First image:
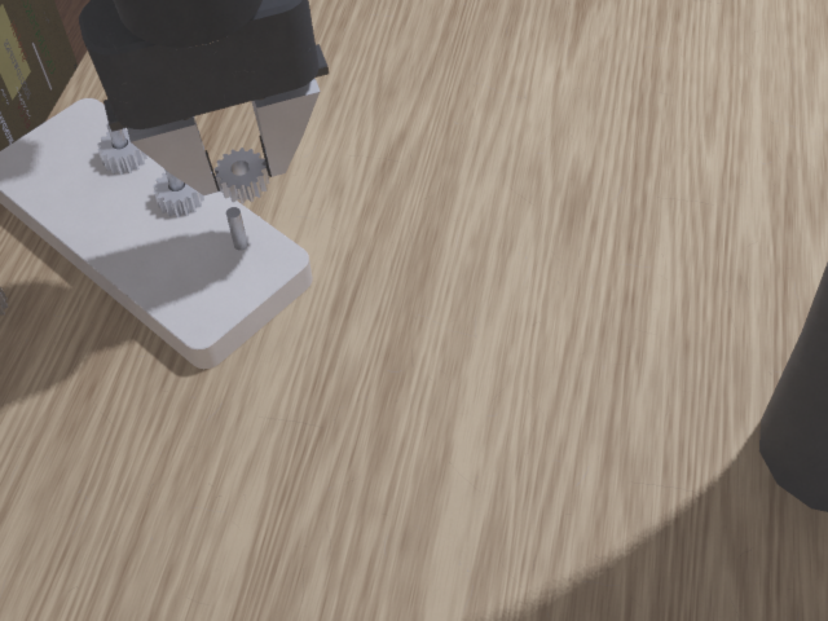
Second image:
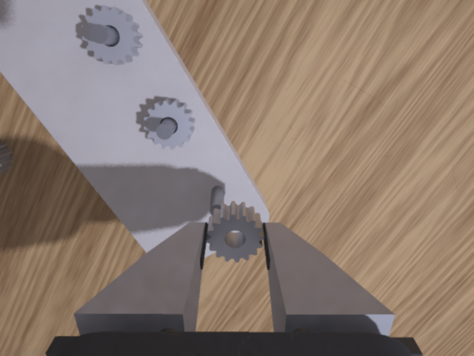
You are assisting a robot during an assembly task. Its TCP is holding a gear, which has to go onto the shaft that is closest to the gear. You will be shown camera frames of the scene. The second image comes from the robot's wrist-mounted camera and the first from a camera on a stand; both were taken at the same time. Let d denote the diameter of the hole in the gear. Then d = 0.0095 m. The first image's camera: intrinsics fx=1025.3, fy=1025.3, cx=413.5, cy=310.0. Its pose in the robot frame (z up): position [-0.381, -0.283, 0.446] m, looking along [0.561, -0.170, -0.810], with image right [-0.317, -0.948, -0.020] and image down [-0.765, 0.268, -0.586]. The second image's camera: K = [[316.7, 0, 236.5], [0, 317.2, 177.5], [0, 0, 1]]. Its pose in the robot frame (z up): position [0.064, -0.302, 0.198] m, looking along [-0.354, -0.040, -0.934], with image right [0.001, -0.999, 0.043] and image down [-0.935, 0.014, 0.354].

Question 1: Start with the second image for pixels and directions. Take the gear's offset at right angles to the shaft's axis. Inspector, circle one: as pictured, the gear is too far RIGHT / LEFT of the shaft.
Right
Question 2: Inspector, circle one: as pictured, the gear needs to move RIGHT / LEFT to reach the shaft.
Left
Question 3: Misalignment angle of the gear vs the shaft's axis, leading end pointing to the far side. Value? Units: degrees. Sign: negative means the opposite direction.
-4
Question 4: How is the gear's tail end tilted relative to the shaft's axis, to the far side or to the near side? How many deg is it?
Far side, 4°
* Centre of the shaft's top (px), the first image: [233, 212]
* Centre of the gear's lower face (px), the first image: [244, 183]
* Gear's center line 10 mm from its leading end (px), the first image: [241, 170]
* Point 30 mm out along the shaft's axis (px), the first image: [223, 172]
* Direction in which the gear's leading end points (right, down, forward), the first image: [0.03, 0.51, 0.86]
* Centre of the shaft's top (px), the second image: [216, 211]
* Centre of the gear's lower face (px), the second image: [235, 224]
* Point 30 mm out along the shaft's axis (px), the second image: [215, 241]
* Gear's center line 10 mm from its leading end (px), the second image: [235, 236]
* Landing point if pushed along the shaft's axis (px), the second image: [234, 208]
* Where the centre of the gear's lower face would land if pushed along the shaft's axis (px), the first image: [249, 206]
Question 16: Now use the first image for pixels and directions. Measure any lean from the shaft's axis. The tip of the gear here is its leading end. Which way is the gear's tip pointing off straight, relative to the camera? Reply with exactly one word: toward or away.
away
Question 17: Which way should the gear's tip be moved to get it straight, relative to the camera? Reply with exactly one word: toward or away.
toward
